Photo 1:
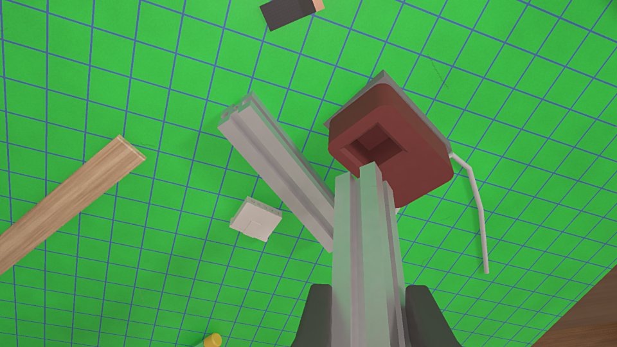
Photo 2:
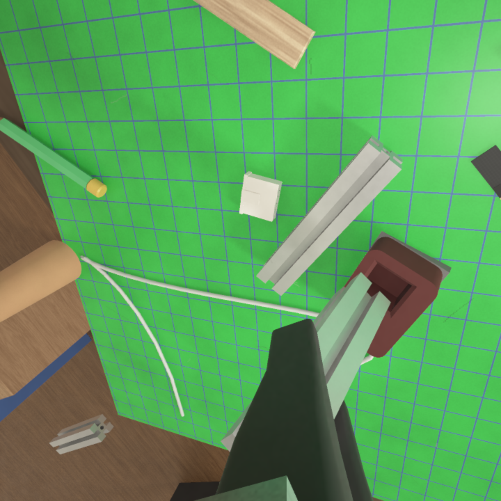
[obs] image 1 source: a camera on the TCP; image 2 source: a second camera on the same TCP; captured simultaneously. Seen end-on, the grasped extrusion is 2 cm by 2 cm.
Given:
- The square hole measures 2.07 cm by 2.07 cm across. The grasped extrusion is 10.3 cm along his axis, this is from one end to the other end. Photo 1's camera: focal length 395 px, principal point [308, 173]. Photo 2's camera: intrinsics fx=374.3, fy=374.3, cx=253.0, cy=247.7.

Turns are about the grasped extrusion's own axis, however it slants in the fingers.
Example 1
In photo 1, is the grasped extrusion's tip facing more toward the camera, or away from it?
Away
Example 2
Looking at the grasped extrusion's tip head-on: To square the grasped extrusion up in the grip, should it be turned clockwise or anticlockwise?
Anticlockwise
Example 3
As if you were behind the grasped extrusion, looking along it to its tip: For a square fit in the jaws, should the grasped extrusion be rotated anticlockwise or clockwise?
Clockwise
